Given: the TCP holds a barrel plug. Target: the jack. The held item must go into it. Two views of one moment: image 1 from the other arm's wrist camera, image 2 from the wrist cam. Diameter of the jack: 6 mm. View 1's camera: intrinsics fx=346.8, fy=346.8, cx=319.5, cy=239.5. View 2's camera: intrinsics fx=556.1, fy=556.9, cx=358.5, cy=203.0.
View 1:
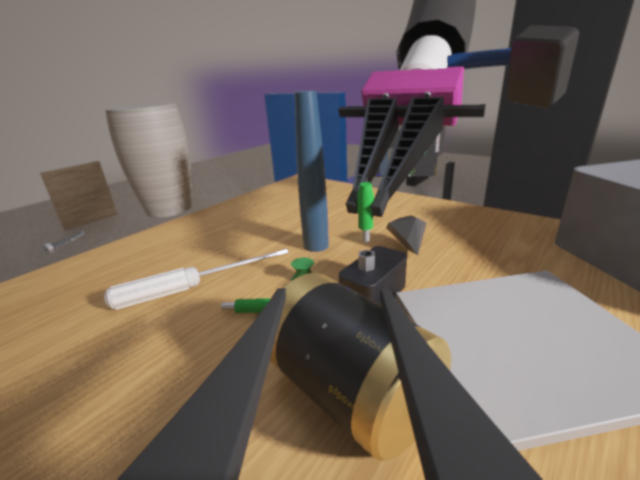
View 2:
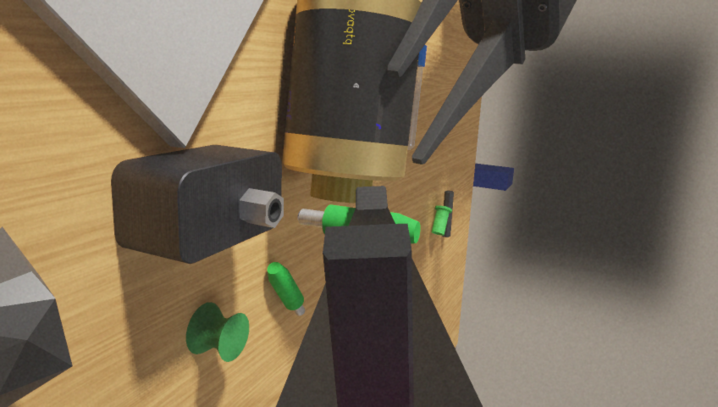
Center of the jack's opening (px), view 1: (366, 253)
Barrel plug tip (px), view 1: (365, 240)
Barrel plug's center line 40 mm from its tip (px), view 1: (365, 187)
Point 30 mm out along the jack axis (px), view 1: (366, 214)
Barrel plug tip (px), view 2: (300, 216)
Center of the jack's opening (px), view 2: (274, 210)
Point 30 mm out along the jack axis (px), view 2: (351, 224)
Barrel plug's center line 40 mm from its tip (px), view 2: (411, 231)
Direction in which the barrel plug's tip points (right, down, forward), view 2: [-0.92, -0.11, 0.37]
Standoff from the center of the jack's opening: 10.2 mm
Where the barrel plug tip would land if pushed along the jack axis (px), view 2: (275, 211)
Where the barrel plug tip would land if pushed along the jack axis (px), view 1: (365, 253)
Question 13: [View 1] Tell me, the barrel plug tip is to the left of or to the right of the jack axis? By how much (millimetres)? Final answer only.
Left, 0.6 mm
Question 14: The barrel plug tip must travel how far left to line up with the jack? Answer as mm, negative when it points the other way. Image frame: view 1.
-0.6
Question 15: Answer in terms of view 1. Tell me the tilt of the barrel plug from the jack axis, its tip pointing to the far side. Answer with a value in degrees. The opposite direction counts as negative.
3
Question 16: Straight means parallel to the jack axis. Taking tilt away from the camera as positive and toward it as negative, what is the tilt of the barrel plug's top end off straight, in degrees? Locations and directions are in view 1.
-3°
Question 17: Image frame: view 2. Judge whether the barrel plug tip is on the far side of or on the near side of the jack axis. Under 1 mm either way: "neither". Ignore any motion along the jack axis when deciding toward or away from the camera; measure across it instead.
neither
